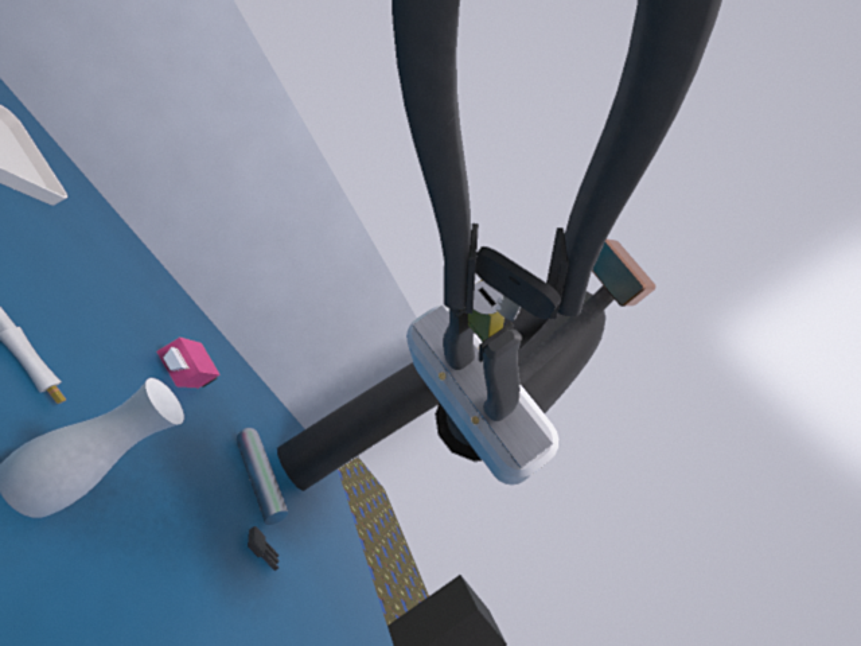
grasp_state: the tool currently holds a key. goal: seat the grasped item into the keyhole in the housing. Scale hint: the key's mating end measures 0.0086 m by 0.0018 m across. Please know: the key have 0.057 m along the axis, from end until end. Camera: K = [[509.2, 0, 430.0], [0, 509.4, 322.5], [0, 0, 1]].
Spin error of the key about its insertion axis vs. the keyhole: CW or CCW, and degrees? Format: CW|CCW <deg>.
CCW 18
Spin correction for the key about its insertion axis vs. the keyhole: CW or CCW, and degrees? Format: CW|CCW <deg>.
CW 18
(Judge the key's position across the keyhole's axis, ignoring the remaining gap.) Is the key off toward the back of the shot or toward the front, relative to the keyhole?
Toward the front
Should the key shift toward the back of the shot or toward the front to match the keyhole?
Toward the back
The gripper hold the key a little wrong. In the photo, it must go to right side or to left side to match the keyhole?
Left side
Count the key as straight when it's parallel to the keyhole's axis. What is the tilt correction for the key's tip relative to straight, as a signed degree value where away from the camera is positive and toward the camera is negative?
-12°
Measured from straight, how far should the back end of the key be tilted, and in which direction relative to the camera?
12°, away from the camera
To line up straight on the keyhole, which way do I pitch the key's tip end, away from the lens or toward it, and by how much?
Toward the lens, 12°
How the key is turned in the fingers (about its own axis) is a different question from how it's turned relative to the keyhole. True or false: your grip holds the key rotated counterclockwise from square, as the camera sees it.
False
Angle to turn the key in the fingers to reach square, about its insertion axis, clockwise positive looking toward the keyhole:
-31°
